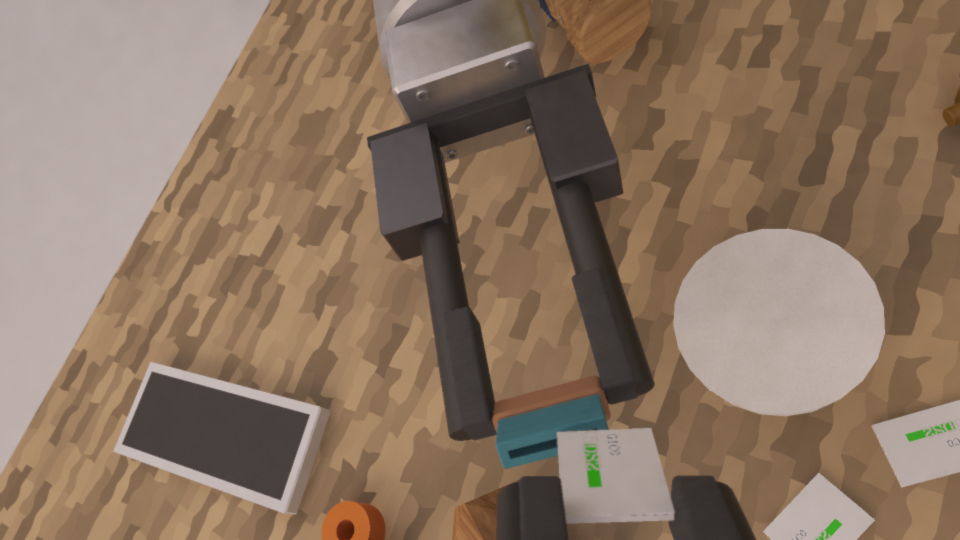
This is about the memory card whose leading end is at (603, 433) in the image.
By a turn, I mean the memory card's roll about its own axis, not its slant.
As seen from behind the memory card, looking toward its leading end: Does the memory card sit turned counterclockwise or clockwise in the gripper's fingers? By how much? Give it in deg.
counterclockwise, 4 deg
